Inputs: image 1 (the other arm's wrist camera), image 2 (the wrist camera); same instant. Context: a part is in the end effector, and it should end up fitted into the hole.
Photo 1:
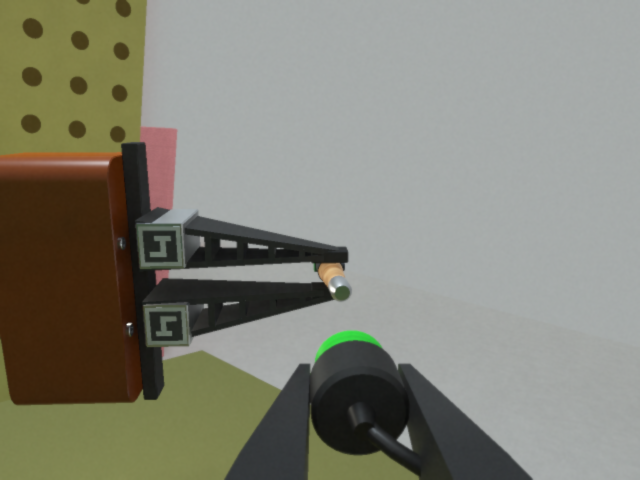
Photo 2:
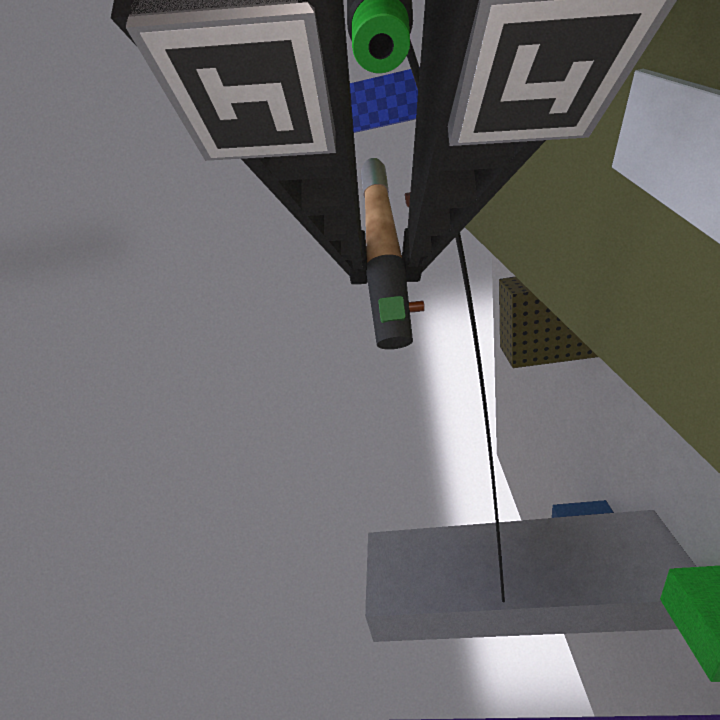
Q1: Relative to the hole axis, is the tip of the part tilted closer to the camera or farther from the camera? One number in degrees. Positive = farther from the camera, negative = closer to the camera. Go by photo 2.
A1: 3

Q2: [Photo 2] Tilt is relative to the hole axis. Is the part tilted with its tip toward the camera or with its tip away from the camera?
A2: It's tilted 3° with its tip away from the camera.

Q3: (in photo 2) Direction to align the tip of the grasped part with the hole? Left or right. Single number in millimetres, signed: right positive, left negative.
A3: 4

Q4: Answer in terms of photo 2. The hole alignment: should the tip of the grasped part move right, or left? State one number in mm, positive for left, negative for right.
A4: -4

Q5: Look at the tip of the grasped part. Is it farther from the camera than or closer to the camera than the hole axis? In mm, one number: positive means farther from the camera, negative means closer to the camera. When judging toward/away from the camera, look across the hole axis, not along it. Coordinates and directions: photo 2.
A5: 1

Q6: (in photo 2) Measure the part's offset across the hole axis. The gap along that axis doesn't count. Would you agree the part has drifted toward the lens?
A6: No

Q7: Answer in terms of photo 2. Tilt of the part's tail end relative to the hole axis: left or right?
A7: Right

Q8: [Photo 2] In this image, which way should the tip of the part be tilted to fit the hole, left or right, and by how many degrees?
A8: Right, 4 degrees
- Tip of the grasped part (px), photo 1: (342, 293)
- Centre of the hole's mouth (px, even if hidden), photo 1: (350, 363)
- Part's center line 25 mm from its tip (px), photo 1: (333, 276)
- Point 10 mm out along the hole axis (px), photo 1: (346, 346)
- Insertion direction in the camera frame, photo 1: [0.04, 0.23, -0.97]
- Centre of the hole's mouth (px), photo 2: (381, 46)
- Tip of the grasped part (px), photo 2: (372, 164)
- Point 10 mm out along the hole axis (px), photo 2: (382, 70)
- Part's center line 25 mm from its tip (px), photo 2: (381, 235)
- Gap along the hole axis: 44 mm
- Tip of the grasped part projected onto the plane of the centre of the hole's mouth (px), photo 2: (368, 52)
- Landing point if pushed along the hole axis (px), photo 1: (356, 348)
